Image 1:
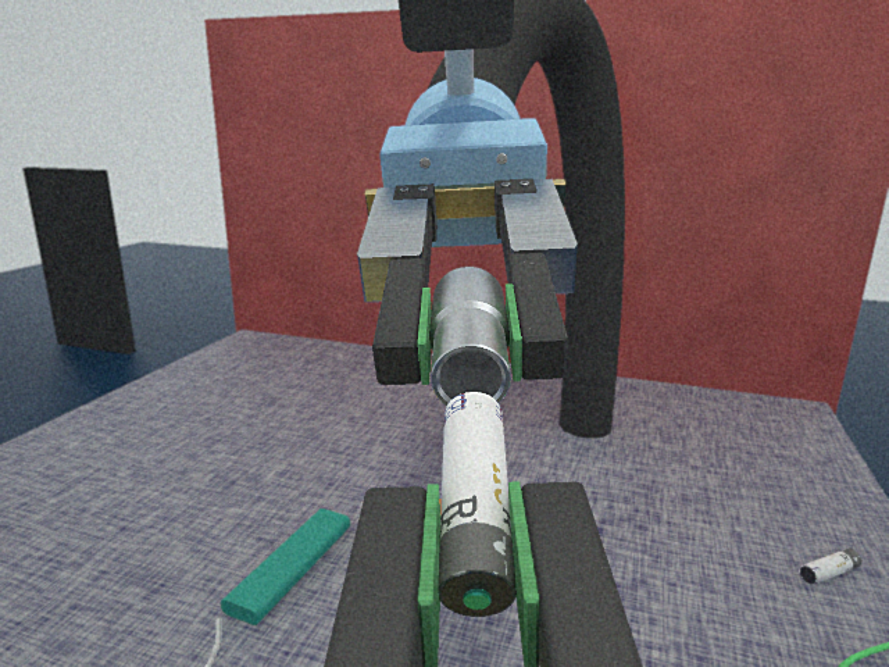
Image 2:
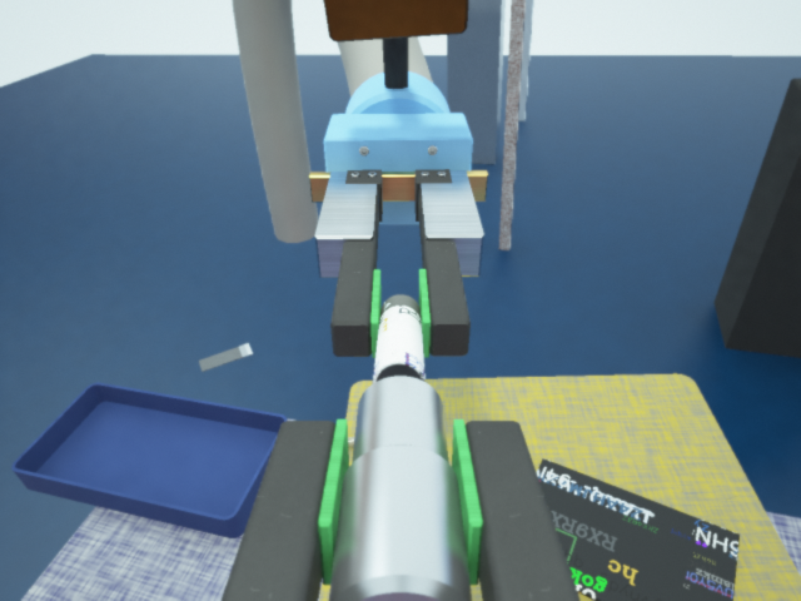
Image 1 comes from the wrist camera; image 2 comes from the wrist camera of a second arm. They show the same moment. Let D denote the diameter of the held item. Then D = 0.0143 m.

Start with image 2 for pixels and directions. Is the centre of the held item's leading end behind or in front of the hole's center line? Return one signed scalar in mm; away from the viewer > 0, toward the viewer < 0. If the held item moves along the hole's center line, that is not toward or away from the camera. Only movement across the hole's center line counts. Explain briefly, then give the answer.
Image 2: tip at [399, 384], hole at [400, 409]
Image 1: tip at [473, 413], hole at [470, 380]
Let g be the gap along the axis, d the offset away from image 2's camera, and s the offset to the right in image 2
s ≈ -0.4 mm
In image 2 it looks 6.6 mm out along the axis: 0.64 g - 0.77 d = 6.6
In image 1 it looks 8.2 mm out along the axis: 0.51 g + 0.86 d + 0.01 s = 8.2
Solving: g = 12.7 mm, d = 2.0 mm
Final answer: 2.0
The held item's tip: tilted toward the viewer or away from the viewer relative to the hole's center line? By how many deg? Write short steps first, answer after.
Tip at [399, 384]
50 mm back along its center line: [400, 312]
If it were straight, that would be at [399, 297]
The difference has a component of 14.9 px away from the viewer
At about 2.46 px/mm, that's 14.9 / 2.46 = 6.1 mm
Its rear end leans asin(6.1 / 50) = 7° that way, so its tip points toward the viewer
Final answer: toward, 7°
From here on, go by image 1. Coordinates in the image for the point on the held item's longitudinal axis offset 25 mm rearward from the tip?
[474, 490]
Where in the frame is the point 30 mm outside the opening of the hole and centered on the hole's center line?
[472, 449]
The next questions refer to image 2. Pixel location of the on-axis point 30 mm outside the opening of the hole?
[400, 343]
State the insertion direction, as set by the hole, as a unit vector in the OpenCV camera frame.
[0.00, 0.48, -0.88]
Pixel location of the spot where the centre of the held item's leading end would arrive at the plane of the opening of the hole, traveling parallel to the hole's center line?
[399, 415]
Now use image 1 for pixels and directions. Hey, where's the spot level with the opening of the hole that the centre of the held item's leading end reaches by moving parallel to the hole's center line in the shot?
[472, 386]
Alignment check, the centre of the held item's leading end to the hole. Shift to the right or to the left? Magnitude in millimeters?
left, 0.4 mm
